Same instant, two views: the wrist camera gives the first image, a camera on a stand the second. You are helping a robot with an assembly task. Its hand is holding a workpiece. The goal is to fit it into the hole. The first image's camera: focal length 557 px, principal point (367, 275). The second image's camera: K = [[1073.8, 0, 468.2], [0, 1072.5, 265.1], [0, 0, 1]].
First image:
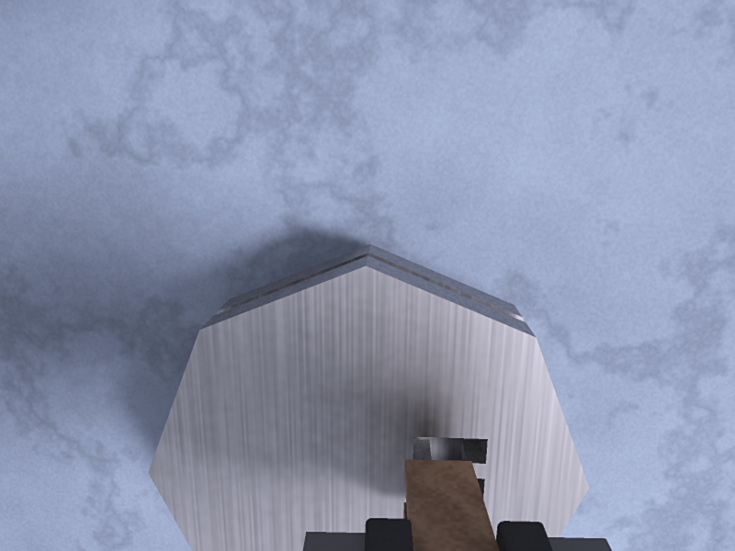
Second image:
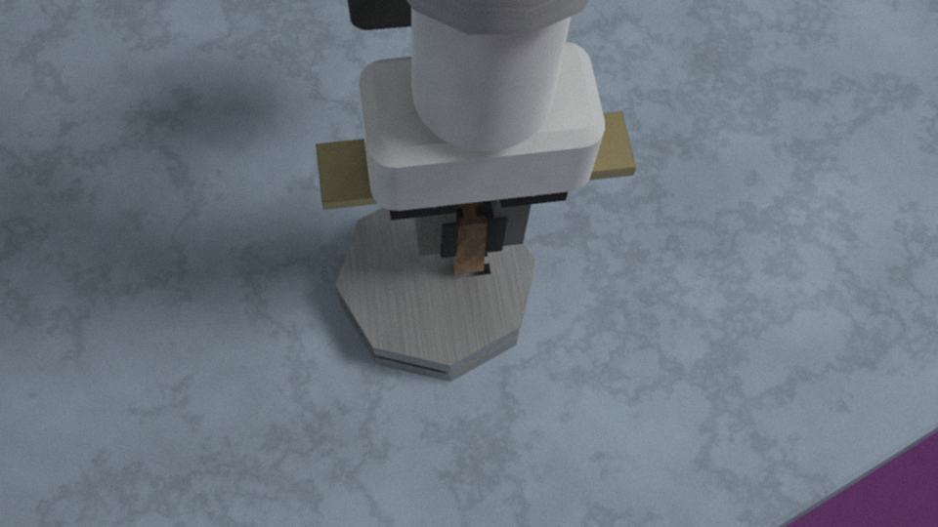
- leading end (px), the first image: (437, 490)
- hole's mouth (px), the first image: (449, 470)
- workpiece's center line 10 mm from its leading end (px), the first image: (443, 525)
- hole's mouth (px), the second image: (472, 261)
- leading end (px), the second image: (467, 260)
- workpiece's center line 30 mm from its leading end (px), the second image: (469, 220)
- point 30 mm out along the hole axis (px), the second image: (473, 227)
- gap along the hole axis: 4.5 mm
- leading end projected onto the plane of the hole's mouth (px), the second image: (467, 265)
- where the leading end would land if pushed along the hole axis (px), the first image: (435, 475)

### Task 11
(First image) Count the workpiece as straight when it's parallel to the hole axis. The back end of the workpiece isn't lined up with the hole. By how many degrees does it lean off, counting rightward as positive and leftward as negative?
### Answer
+2°

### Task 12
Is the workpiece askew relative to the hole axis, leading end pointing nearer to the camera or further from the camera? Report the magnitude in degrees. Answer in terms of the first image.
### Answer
further, 4°

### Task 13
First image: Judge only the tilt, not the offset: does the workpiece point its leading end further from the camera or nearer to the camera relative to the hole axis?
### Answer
further

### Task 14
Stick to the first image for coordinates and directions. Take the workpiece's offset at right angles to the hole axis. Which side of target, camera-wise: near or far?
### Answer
Far.

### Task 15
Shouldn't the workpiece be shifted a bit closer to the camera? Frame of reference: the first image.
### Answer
Yes
